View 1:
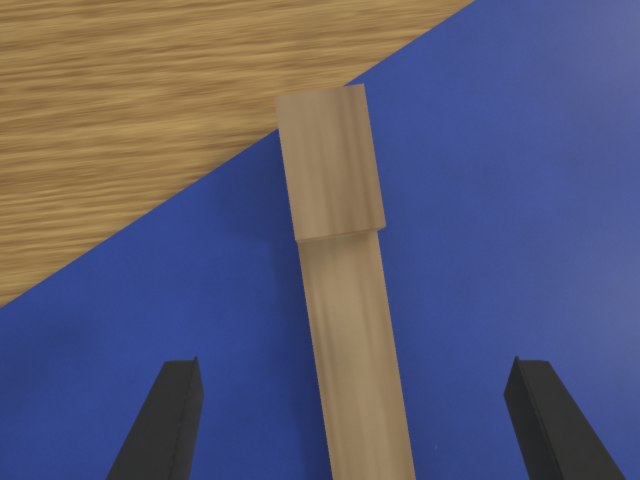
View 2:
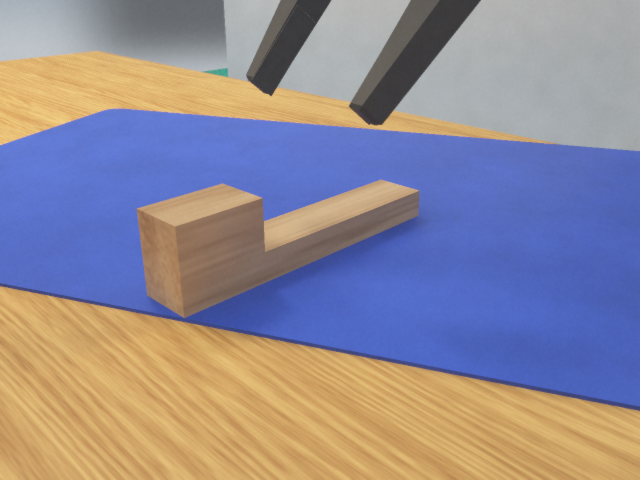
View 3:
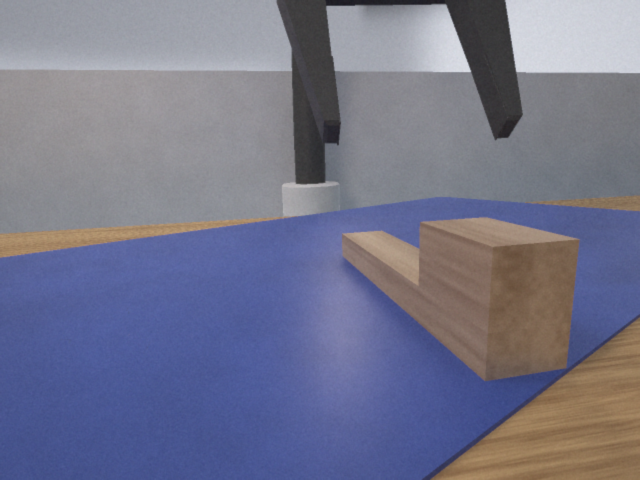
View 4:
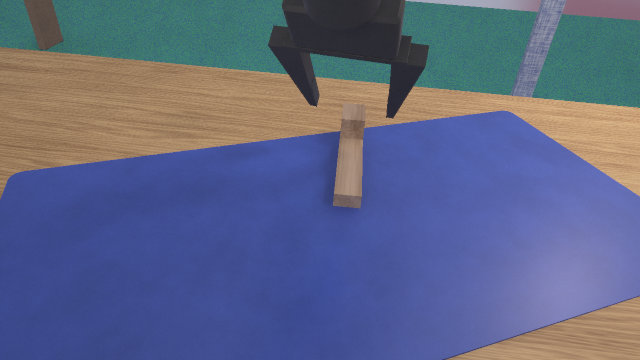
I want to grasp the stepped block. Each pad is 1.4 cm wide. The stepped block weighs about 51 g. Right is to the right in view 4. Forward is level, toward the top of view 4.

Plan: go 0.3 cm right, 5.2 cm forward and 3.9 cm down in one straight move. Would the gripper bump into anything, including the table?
No
